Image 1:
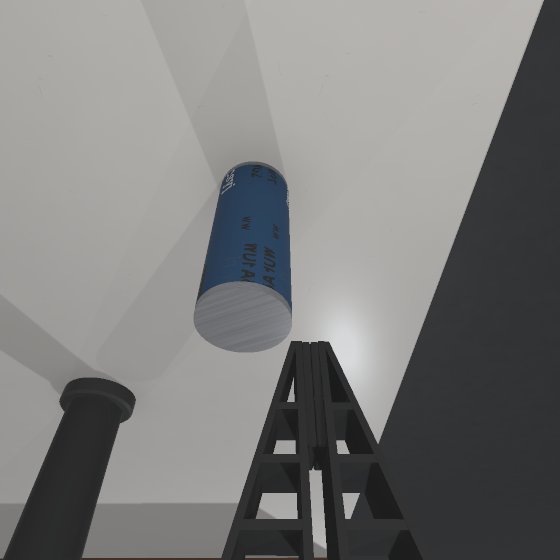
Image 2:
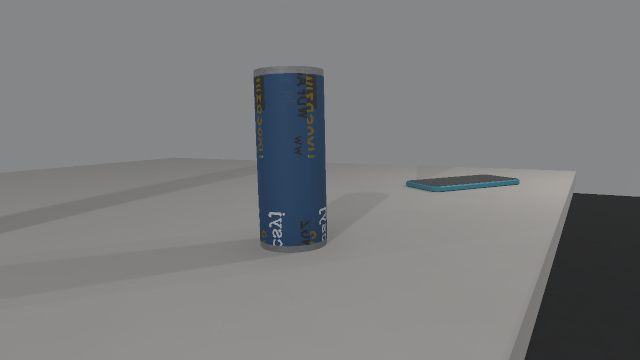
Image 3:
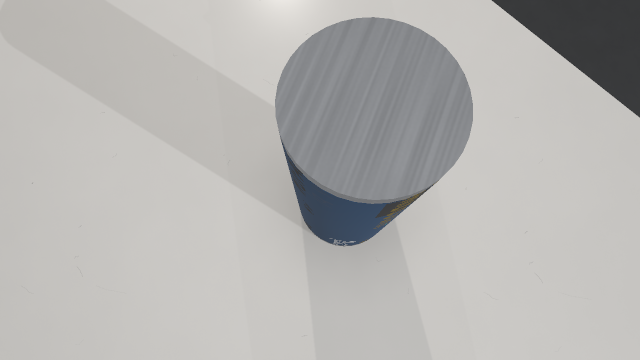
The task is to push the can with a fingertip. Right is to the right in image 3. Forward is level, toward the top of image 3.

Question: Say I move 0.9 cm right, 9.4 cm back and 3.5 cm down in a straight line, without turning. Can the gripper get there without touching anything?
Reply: Yes
